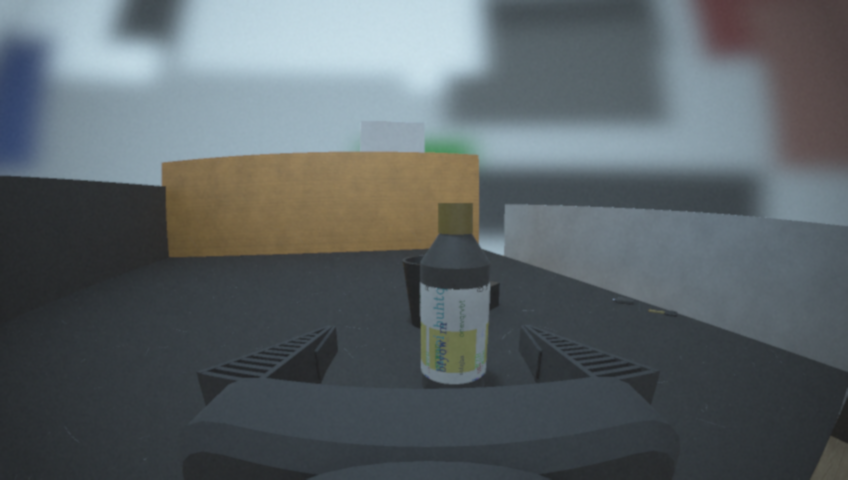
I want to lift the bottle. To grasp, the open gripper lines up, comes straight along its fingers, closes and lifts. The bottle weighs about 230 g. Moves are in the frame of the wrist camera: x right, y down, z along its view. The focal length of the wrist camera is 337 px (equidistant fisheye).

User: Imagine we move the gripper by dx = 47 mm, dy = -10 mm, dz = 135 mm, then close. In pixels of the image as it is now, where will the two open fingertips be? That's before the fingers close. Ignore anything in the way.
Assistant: (435, 279) and (528, 278)

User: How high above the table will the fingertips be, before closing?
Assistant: 97 mm

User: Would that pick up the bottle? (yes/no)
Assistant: no

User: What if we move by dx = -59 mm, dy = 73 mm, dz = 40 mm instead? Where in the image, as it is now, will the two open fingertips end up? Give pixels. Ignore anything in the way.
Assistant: (272, 422) and (393, 435)
